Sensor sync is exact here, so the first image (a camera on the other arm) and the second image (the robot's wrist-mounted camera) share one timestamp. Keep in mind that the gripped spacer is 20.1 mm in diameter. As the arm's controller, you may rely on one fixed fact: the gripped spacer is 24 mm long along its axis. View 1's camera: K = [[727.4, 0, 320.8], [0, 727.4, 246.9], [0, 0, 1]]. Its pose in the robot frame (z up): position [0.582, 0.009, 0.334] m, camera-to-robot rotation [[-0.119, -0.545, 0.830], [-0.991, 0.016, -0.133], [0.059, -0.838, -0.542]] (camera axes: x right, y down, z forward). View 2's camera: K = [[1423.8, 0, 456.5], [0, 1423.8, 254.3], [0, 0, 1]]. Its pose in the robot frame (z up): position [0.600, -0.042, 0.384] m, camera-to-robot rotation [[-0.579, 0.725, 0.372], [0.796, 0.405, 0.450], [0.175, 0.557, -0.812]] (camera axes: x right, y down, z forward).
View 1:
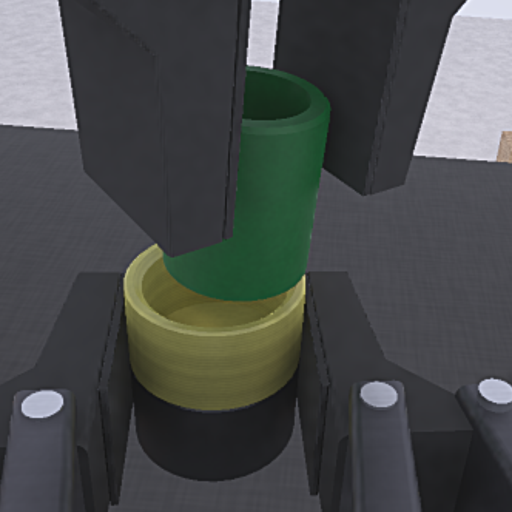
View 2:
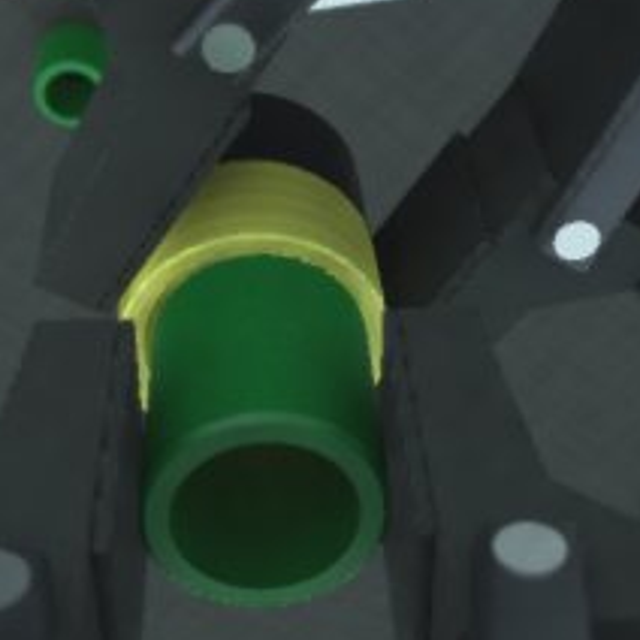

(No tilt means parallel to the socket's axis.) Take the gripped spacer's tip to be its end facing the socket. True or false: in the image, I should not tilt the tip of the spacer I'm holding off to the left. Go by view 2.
False
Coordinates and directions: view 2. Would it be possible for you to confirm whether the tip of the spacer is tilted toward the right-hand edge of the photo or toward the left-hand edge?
It is tilted toward the right-hand edge.
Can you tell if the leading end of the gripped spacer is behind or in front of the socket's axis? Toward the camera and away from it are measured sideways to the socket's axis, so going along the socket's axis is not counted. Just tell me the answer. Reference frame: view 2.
in front
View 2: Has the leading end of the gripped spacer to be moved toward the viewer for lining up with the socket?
no
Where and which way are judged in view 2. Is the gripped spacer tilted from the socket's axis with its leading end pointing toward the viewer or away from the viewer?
away
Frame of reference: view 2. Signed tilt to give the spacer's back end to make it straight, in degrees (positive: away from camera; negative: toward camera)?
+3°
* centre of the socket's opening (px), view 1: (216, 276)
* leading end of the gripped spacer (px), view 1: (235, 256)
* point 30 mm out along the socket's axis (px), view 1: (216, 84)
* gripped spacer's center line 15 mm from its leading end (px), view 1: (244, 161)
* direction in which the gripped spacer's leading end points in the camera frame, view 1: [-0.14, 0.82, 0.56]
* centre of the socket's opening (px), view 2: (255, 349)
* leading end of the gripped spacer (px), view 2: (260, 346)
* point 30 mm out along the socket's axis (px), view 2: (271, 569)
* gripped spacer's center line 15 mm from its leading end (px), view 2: (263, 445)
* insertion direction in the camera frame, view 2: [-0.16, -0.55, 0.82]
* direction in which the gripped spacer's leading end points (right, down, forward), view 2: [-0.13, -0.50, 0.85]
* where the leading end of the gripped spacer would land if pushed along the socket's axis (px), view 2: (257, 304)
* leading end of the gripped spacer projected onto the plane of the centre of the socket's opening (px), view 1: (235, 295)
